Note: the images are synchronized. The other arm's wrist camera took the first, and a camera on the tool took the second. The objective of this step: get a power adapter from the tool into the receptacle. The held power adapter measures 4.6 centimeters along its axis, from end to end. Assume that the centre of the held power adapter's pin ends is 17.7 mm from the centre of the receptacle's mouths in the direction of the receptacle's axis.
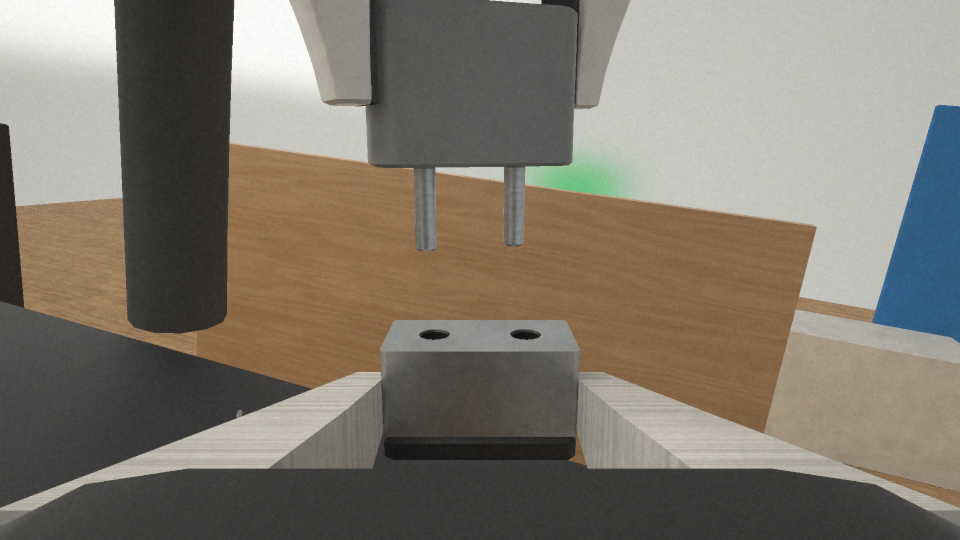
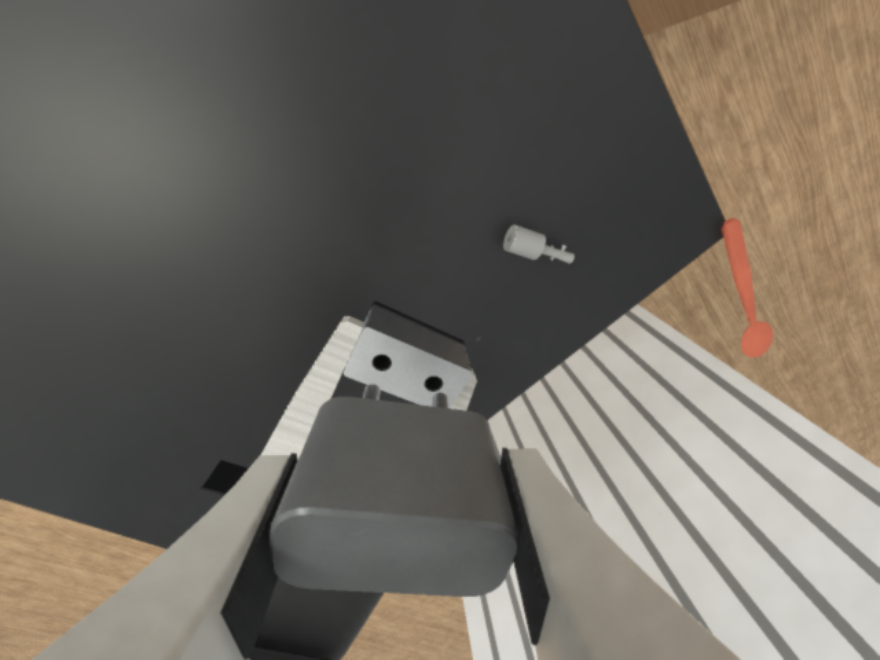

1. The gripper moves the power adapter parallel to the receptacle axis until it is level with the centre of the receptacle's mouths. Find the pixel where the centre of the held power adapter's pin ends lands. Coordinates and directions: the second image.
(408, 361)

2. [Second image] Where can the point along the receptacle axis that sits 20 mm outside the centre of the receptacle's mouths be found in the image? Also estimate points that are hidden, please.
(405, 412)

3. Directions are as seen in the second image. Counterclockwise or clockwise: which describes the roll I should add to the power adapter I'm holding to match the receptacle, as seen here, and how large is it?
Clockwise, 17.0°.

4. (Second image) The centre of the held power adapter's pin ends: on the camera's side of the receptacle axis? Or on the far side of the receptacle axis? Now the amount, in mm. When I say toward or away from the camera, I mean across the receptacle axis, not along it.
4.6 mm to the camera's side

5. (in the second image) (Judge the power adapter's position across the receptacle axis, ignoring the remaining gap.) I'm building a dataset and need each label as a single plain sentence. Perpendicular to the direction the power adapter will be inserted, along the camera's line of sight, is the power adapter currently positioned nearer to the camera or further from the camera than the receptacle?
It is positioned nearer to the camera.

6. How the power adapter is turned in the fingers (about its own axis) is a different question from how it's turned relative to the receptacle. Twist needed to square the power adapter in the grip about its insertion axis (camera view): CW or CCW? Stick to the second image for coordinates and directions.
CCW

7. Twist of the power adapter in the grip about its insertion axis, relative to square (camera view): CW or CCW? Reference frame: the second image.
CW

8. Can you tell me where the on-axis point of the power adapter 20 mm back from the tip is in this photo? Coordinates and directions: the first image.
(470, 149)

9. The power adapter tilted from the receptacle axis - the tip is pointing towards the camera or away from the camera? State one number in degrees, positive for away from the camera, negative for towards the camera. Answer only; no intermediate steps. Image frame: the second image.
+0.1

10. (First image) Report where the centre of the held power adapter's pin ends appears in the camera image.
(471, 247)

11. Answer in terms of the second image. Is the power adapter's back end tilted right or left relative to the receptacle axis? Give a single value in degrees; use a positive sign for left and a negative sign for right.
0.0

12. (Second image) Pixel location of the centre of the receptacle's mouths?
(408, 373)

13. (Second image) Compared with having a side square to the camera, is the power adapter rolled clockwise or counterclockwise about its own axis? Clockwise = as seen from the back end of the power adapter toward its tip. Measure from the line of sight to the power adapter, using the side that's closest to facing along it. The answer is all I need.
clockwise

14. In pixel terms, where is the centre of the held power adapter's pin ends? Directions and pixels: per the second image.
(406, 393)

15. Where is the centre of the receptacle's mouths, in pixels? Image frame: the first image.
(480, 334)

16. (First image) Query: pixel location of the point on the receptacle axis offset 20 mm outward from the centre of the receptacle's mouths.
(480, 239)

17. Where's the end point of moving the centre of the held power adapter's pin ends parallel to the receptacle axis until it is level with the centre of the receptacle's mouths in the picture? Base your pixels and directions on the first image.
(471, 327)
